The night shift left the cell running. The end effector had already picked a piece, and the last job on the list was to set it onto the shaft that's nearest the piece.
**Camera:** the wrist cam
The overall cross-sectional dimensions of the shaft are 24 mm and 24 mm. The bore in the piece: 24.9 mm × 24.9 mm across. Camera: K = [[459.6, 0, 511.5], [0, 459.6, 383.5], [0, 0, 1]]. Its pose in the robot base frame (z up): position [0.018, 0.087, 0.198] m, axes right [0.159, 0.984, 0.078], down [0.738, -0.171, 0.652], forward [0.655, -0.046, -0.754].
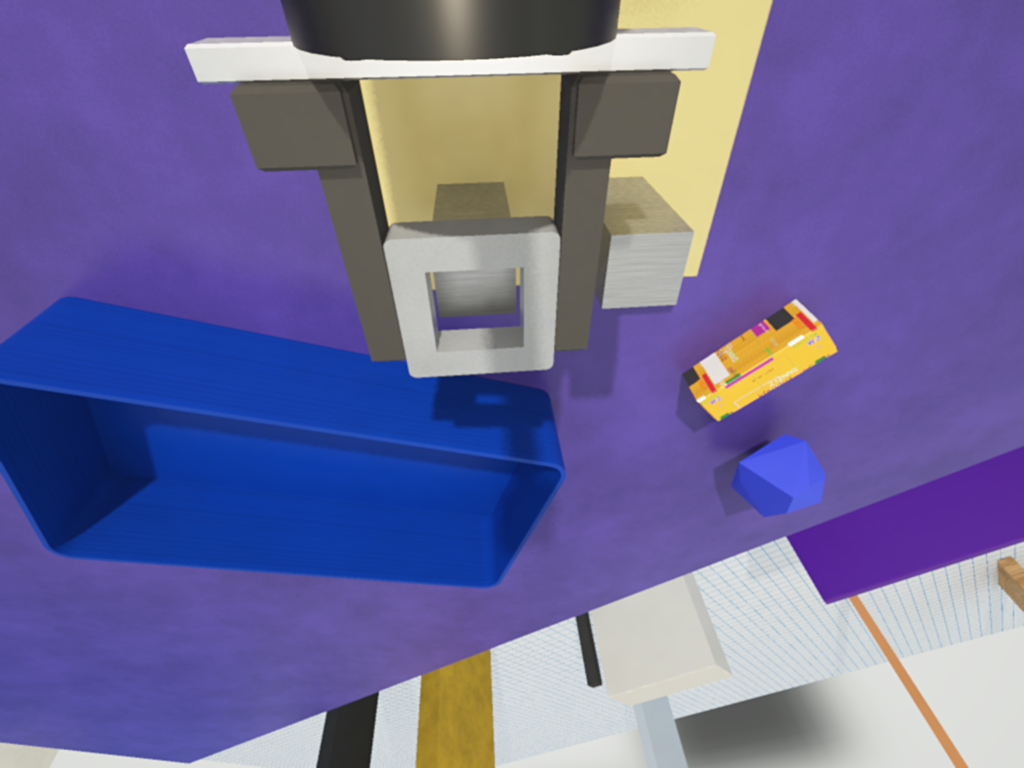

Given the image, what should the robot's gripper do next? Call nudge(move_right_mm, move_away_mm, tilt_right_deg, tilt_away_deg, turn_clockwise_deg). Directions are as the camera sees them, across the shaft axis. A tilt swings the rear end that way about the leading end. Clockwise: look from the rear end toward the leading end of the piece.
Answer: nudge(-0.3, -0.3, 0, 0, 0)
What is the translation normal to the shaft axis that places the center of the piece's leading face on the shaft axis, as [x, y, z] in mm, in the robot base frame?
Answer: [-0.3, -0.2, 0.0]
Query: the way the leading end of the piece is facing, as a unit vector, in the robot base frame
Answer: [0.00, 0.00, -1.00]
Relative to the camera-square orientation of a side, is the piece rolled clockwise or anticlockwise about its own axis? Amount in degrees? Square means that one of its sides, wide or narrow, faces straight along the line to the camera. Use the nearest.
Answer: Anticlockwise, 1°
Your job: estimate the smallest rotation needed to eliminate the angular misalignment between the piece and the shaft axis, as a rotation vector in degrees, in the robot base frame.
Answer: [0, 0, 0]
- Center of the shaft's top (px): [475, 280]
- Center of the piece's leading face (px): [476, 292]
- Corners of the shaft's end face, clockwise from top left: [429, 243], [515, 239], [516, 313], [439, 317]
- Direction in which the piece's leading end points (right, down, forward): [-0.08, -0.65, 0.75]
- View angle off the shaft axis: 28°
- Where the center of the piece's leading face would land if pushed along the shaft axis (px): [476, 281]
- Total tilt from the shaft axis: 0°
